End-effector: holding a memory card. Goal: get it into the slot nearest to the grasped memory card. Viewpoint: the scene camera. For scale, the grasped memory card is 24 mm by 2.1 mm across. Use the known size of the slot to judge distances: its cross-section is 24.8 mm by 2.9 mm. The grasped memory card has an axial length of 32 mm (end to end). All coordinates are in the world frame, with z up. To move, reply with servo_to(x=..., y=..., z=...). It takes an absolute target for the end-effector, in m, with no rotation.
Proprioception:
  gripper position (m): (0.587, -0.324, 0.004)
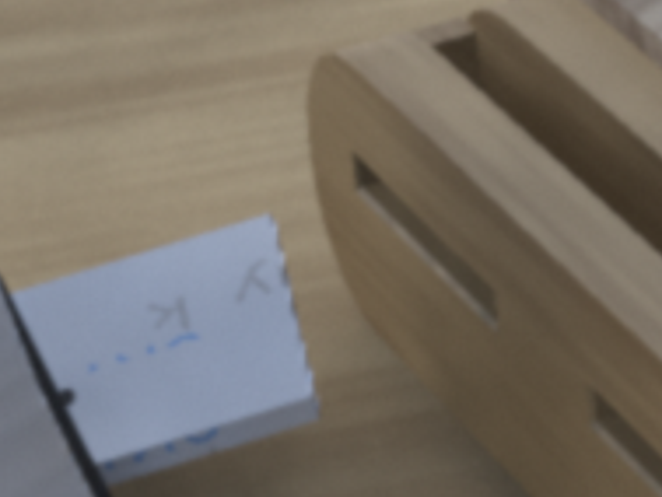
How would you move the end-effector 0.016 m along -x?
servo_to(x=0.571, y=-0.324, z=0.004)
